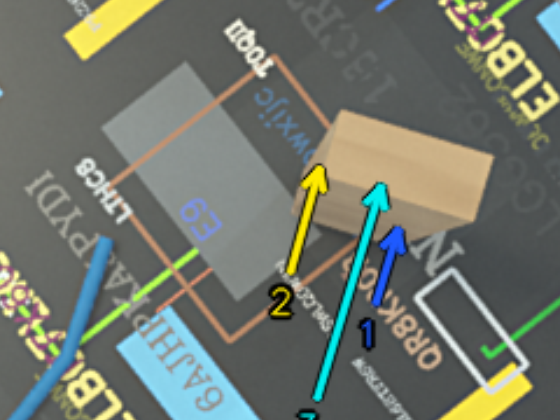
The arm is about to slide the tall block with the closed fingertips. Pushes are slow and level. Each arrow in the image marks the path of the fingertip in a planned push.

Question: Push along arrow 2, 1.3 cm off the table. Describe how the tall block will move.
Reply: It slides, and turns clockwise by about 40° (seen from above).
